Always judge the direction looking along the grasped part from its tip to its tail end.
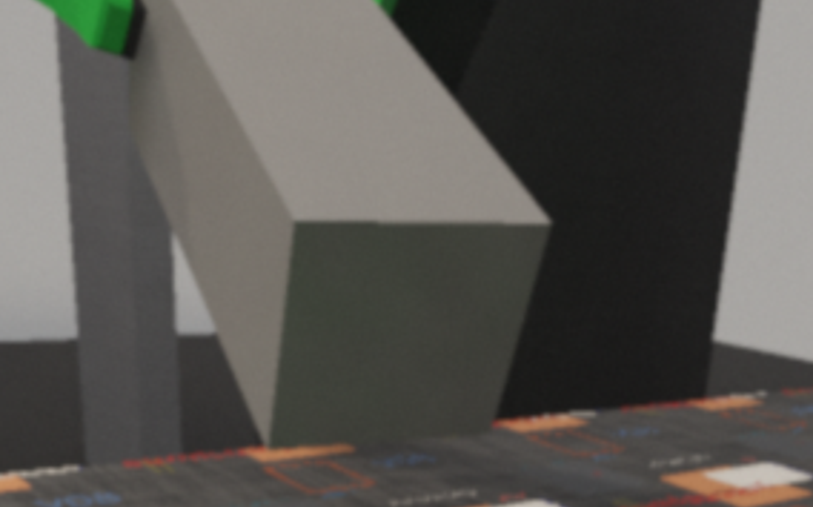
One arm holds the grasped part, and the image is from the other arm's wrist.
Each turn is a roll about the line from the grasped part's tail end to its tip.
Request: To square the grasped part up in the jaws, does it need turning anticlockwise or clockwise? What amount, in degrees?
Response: clockwise, 14°
